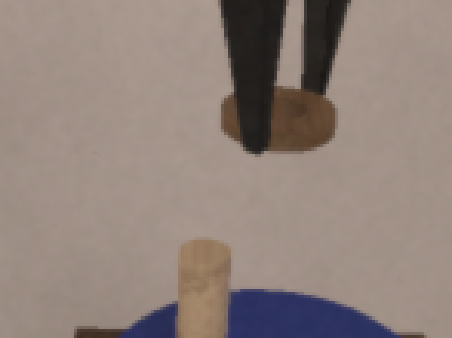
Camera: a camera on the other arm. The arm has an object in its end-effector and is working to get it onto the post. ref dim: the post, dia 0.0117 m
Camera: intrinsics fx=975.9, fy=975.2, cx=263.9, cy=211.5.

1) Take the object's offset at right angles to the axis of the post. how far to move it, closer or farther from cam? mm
closer, 13.0 mm

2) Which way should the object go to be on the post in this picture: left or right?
left
